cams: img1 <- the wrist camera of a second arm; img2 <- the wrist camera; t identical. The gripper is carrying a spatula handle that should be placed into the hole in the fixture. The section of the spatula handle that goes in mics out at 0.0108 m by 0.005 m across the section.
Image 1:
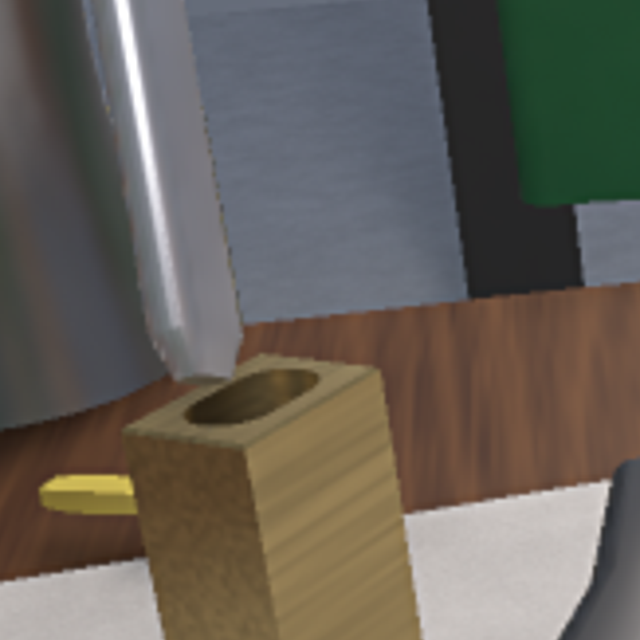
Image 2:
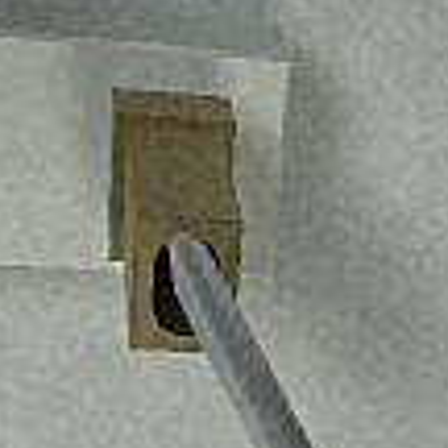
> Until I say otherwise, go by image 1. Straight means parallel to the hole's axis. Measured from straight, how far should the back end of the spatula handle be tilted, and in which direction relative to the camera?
29.7°, toward the camera
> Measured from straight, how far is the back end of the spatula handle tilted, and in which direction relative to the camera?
29.7°, away from the camera
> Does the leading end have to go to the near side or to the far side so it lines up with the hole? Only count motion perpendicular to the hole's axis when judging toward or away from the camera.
Far side
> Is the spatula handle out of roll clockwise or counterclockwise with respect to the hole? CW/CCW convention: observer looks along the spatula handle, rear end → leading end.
Counterclockwise
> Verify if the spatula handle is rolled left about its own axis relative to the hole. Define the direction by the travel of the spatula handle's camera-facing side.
No
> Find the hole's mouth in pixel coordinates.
(252, 396)
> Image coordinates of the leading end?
(204, 380)
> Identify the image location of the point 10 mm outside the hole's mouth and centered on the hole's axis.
(233, 292)
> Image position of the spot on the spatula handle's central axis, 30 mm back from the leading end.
(146, 51)
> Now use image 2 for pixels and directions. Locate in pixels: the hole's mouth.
(185, 287)
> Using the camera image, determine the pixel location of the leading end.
(180, 250)
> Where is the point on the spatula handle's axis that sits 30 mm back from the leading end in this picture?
(268, 420)
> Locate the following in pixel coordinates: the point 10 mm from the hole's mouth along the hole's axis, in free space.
(190, 318)
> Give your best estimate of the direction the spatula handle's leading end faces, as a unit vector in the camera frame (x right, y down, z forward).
[-0.46, -0.77, 0.44]
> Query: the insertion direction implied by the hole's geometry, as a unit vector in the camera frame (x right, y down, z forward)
[-0.24, -0.52, 0.82]
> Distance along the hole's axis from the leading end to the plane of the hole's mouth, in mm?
4 mm
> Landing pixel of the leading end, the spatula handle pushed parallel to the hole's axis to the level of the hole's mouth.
(178, 237)
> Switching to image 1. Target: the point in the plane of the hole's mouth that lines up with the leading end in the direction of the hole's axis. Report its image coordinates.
(213, 427)
